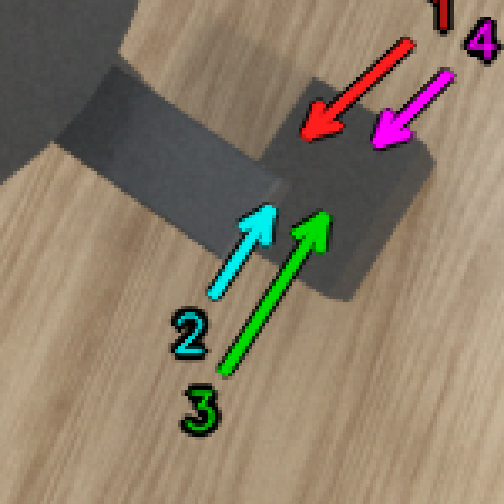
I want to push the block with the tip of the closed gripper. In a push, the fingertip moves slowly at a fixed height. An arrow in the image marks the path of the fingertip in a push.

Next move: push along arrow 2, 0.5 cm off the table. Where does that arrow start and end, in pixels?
From [214, 294] to [268, 211]

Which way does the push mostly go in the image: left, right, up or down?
up

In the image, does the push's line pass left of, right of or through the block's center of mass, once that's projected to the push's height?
Left of it

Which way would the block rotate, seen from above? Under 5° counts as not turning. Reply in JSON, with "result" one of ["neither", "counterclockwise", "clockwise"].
{"result": "clockwise"}
